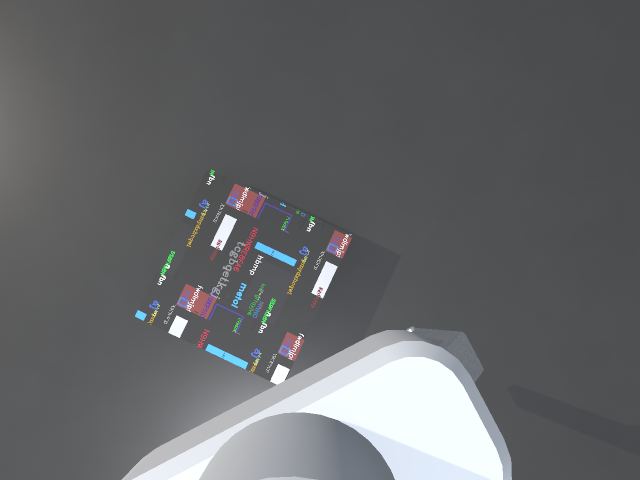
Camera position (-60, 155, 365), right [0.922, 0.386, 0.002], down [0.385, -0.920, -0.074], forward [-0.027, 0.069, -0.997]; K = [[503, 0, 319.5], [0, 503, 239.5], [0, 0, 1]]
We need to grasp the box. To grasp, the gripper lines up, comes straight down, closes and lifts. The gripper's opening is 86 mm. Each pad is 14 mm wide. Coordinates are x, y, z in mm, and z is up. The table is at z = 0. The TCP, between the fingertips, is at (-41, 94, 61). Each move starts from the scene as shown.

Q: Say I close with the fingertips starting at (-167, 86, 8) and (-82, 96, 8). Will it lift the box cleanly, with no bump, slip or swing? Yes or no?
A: No

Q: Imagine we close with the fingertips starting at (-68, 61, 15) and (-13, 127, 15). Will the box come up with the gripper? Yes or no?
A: No

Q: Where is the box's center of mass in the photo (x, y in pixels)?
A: (247, 275)
